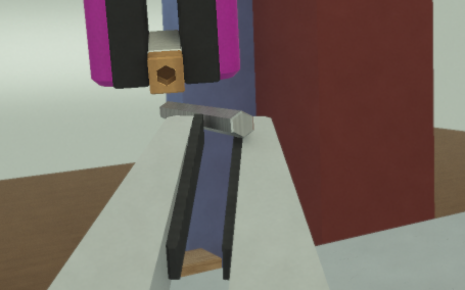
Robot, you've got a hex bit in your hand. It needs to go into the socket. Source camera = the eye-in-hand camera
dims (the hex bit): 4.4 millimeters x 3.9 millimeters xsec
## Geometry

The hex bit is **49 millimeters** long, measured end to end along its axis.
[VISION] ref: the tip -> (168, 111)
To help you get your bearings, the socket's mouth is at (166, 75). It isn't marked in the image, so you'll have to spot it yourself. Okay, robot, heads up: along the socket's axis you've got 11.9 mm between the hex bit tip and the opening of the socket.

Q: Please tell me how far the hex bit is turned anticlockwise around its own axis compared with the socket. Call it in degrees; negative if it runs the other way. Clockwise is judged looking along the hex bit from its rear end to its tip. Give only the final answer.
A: -1.3
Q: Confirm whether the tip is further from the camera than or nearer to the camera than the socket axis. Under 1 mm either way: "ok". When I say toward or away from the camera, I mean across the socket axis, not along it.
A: further
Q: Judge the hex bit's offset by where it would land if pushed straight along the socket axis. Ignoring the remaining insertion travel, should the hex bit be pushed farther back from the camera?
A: No.
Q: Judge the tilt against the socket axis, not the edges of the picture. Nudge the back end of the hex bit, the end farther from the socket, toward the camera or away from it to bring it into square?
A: Away from it
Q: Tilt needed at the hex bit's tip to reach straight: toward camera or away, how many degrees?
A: Toward, 14.8°
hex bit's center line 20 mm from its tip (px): (192, 115)
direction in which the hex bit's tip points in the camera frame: [-0.37, -0.04, 0.93]
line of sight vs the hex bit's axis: 14.0°
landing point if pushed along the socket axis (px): (167, 95)
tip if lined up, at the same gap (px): (166, 89)
